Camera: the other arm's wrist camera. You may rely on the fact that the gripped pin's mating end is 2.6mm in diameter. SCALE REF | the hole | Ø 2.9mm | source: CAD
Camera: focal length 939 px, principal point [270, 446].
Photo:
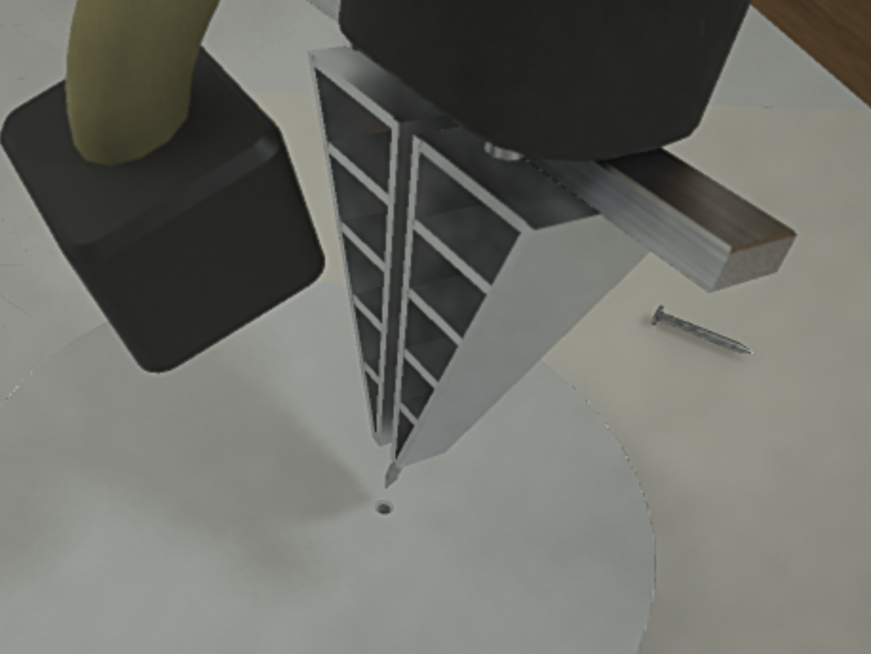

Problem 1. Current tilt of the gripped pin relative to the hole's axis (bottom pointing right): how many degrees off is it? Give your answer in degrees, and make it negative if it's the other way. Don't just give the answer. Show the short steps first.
Bottom at [385, 487]
10 mm back along its center line: [400, 457]
If it were straight, that would be at [391, 454]
The difference has a component of 9.7 px right
At about 5.11 px/mm, that's 9.7 / 5.11 = 1.9 mm
Its upper end leans asin(1.9 / 10) = 11° that way, so its bottom points left
So: -11

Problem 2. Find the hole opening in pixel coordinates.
[384, 507]

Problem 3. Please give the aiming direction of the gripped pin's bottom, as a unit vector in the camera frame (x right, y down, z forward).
[-0.20, 0.62, 0.76]

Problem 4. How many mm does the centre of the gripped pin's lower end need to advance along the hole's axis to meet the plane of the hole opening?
6.6 mm

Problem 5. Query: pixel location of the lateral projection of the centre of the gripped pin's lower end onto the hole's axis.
[387, 486]

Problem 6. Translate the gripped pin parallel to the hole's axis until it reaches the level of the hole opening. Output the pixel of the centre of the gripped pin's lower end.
[382, 508]
